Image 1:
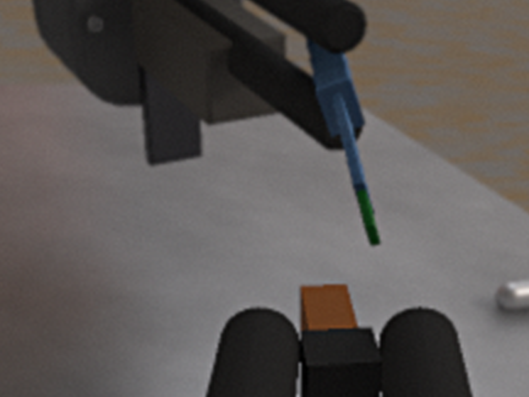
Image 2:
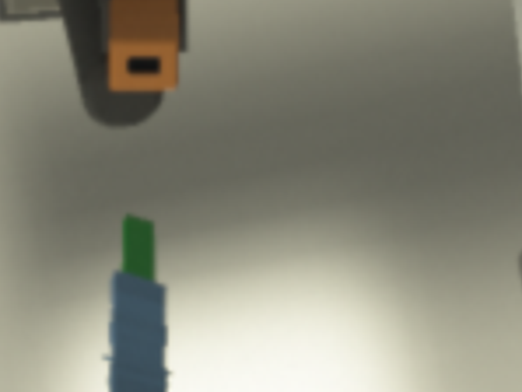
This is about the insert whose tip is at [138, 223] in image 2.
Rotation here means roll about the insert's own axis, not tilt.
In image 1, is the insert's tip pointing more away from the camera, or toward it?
Toward
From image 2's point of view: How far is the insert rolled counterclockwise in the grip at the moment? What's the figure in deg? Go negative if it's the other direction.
-20
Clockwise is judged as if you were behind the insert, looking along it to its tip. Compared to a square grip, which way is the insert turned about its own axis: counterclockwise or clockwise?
Clockwise
